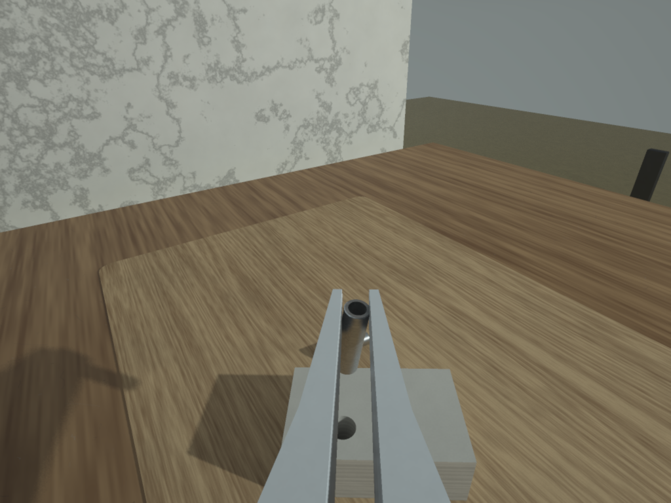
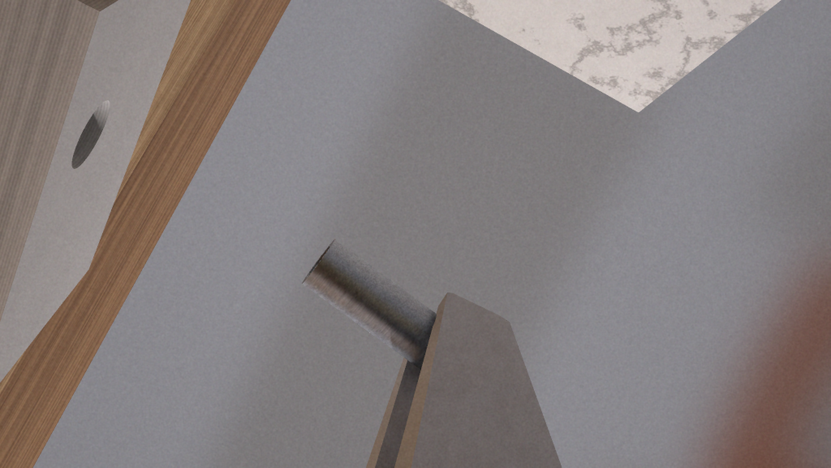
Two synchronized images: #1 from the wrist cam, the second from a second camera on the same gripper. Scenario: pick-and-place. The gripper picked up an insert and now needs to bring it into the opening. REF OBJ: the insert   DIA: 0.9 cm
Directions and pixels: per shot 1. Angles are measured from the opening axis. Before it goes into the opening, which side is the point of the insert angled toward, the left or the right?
It's angled toward the left.
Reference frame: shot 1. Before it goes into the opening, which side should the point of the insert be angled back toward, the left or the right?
It should be angled back toward the right.
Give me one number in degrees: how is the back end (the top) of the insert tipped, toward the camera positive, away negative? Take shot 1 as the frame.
+8°
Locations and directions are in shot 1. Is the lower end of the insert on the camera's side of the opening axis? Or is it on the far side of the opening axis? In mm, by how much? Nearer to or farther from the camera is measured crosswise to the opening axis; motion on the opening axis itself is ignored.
1.9 mm to the camera's side
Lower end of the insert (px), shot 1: (346, 364)
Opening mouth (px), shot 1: (342, 427)
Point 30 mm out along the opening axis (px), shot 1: (341, 378)
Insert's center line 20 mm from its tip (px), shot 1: (353, 329)
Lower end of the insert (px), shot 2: (318, 261)
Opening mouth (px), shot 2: (91, 134)
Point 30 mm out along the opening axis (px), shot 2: (270, 220)
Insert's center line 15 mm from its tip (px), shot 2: (392, 315)
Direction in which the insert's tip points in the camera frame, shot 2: [-0.79, -0.60, -0.13]
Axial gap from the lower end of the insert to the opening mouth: 39.8 mm
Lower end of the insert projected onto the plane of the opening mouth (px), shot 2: (82, 149)
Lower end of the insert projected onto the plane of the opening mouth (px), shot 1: (347, 431)
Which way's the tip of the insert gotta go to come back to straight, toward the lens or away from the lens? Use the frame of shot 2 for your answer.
Toward
